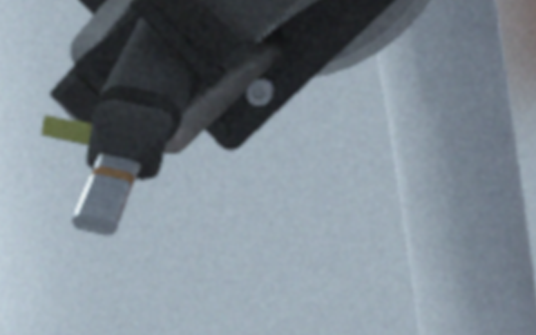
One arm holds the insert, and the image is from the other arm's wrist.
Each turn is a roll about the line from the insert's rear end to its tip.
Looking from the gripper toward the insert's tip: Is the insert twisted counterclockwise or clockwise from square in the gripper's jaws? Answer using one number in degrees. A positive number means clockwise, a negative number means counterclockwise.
+32
